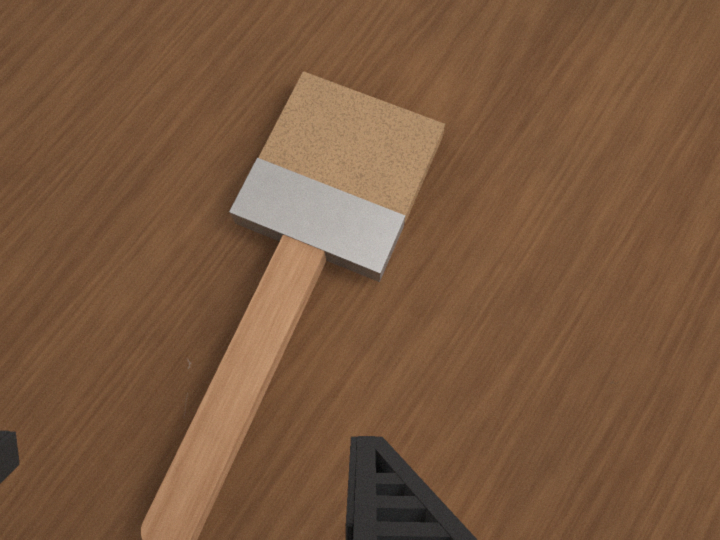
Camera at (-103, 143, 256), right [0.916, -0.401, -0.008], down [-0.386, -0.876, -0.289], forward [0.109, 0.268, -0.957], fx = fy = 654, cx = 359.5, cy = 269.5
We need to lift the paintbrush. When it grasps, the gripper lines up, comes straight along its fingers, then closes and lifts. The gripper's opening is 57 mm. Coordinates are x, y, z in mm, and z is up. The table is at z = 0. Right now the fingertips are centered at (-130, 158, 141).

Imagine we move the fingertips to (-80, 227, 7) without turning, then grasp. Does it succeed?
Yes

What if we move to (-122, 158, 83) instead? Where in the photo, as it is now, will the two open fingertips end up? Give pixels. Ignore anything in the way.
(164, 440) and (386, 443)

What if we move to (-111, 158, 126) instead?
(152, 408) and (443, 413)

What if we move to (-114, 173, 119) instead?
(123, 354) and (393, 357)
